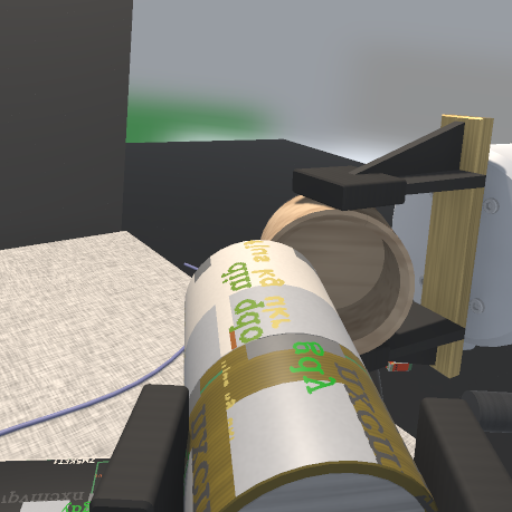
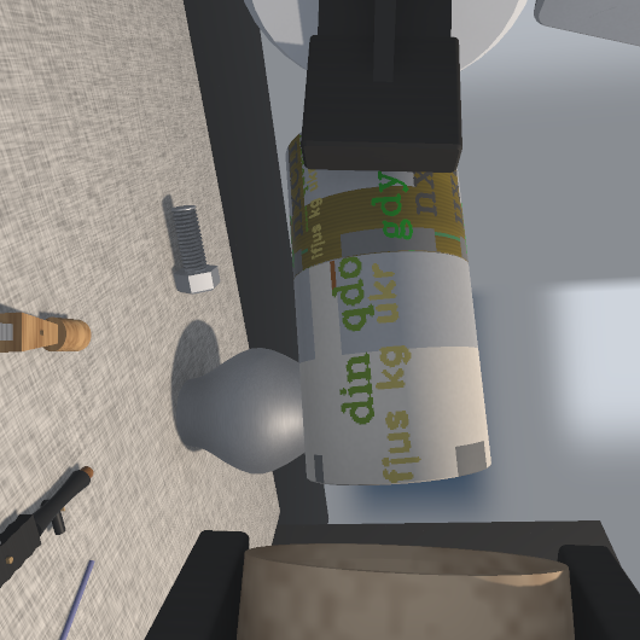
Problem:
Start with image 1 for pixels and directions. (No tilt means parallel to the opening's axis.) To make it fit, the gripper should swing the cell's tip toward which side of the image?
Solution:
Right
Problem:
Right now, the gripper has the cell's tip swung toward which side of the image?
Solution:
Left
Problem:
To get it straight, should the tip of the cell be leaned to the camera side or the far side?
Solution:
Lean it 8° to the far side.
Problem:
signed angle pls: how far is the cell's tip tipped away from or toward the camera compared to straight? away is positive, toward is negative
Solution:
-8°
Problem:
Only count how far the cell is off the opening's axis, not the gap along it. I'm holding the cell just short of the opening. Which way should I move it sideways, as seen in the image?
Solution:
Right.
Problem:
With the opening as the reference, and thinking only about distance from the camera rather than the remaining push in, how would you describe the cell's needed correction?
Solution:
Further from the camera
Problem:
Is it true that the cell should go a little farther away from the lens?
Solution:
Yes
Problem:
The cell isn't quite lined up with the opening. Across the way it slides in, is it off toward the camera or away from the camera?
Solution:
toward
